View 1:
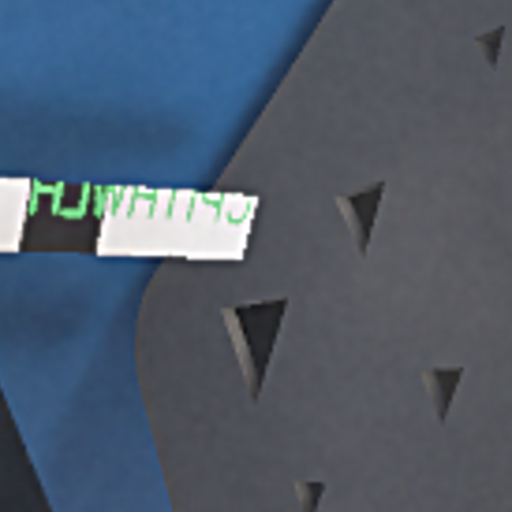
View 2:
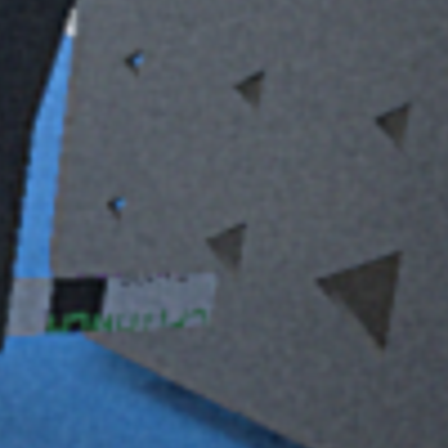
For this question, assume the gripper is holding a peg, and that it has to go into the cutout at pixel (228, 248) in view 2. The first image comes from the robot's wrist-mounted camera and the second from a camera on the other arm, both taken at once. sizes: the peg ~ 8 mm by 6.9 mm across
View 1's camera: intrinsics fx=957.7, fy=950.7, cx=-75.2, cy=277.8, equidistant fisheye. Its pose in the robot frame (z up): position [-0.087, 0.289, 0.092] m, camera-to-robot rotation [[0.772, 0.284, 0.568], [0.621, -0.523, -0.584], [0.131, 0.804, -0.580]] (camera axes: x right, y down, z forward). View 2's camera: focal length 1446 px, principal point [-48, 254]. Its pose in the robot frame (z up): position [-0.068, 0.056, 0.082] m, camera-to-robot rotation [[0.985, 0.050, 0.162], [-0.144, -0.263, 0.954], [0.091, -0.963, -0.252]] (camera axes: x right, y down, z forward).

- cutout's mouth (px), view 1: [360, 211]
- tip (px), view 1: [238, 221]
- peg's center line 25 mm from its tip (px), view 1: [54, 210]
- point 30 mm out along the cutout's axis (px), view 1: [145, 191]
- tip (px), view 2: [203, 294]
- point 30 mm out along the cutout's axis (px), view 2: [75, 262]
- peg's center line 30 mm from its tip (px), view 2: [36, 301]
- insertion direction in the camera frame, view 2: [0.83, -0.07, 0.55]
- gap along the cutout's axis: 12.1 mm
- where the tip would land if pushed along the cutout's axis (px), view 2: [262, 287]
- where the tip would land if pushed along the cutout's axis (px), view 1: [315, 227]

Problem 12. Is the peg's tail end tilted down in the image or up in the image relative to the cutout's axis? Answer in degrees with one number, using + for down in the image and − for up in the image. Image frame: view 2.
-3

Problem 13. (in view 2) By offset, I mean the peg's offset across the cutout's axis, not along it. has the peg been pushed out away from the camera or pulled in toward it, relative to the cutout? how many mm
pulled in toward the camera, 6.2 mm

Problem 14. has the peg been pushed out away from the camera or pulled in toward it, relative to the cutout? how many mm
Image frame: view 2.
pulled in toward the camera, 6.2 mm

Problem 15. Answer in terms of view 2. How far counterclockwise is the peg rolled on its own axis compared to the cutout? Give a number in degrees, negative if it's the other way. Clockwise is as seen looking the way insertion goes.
0

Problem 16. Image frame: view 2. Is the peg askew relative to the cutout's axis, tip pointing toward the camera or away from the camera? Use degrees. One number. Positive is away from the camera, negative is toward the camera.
-1

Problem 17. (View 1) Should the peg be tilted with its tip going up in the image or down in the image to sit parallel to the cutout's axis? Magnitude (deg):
down, 1 degree

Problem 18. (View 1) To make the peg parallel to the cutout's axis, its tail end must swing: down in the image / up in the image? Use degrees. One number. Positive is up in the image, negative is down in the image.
+1

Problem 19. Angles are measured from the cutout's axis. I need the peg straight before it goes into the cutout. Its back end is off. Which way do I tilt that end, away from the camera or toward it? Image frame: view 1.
Away from the camera.

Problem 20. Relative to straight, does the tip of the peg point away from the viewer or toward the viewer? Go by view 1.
away

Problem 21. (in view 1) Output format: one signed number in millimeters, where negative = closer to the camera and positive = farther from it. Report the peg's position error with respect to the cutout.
8.6

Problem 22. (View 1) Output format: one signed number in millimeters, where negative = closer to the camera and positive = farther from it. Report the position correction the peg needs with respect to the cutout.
-8.6
